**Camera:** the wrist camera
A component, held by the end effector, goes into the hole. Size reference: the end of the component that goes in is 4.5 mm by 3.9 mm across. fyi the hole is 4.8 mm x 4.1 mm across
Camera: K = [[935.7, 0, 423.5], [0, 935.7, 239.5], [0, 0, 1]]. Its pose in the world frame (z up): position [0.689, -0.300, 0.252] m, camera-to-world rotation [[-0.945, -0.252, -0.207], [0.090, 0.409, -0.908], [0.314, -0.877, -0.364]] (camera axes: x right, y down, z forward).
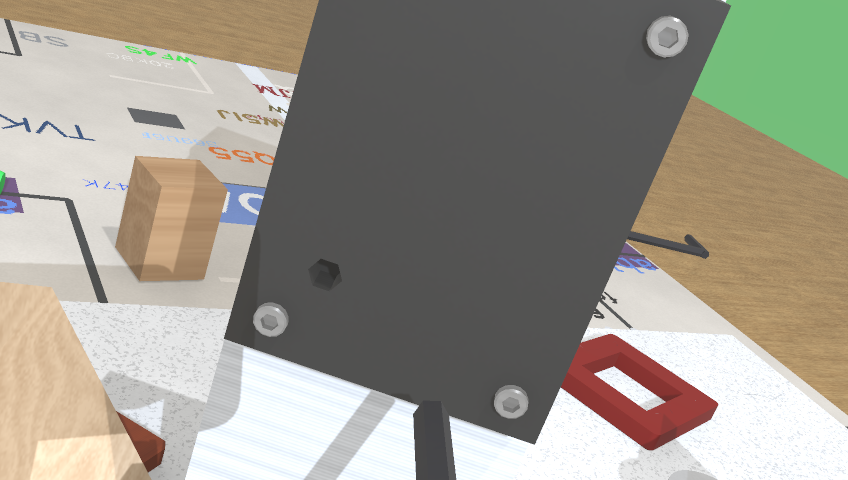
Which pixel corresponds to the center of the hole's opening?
(325, 275)

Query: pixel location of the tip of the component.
(430, 413)

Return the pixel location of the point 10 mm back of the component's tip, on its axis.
(434, 458)

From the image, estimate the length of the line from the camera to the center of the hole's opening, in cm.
12.4 cm

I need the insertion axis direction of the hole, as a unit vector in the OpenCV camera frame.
[0.10, -0.35, 0.93]

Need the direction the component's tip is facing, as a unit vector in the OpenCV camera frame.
[-0.03, -0.34, 0.94]

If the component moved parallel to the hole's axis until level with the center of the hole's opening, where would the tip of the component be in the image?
(438, 369)

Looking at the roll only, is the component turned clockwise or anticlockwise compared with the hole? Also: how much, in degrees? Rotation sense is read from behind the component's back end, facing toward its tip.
15 deg anticlockwise

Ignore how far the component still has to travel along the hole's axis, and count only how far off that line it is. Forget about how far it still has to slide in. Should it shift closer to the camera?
Yes

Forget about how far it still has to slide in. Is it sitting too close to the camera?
No

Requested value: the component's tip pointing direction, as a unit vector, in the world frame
[-0.08, -1.00, -0.06]

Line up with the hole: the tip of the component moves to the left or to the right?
Left

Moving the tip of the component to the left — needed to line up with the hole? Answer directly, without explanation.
Yes

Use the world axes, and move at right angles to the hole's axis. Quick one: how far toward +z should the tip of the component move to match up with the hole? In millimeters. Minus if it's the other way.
8

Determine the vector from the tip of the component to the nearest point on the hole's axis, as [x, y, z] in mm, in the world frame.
[18.1, -3.6, 7.8]

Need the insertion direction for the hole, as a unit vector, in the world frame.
[-0.19, -0.98, 0.00]

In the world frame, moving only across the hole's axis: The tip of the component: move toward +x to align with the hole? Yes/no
Yes

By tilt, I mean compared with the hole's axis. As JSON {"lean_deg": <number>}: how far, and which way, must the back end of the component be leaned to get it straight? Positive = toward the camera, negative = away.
{"lean_deg": -3}

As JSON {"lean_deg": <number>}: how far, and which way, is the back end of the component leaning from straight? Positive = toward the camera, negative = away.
{"lean_deg": 3}

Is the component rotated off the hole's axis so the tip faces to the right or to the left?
Left

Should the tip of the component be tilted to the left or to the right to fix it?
The tip should be tilted to the right.

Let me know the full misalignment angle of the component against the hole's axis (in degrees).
7
